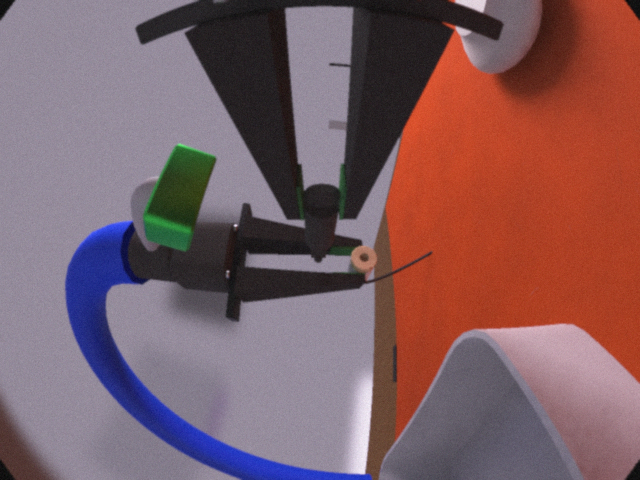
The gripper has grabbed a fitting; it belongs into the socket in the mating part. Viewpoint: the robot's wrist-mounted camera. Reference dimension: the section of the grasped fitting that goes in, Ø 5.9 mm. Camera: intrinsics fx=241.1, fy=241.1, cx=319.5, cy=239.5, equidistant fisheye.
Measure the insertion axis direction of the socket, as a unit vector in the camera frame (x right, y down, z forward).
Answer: [0.01, 0.47, 0.88]
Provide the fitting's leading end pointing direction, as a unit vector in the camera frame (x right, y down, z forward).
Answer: [-0.03, 0.46, 0.89]
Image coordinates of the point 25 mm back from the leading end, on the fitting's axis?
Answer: (319, 242)
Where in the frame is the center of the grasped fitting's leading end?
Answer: (318, 259)
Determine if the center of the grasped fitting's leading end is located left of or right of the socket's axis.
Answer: Left
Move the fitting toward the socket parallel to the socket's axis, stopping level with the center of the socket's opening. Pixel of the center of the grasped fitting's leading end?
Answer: (318, 259)
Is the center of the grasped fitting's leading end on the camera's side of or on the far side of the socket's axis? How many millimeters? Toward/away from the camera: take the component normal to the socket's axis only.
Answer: 7.6 mm to the camera's side
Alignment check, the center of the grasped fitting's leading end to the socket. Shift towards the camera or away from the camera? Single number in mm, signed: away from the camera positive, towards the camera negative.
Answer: 7.6
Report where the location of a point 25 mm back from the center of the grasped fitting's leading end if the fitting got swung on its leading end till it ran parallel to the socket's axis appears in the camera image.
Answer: (317, 241)
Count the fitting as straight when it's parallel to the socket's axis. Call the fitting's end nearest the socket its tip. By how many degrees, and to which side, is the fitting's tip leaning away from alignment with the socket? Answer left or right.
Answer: 2 degrees, left
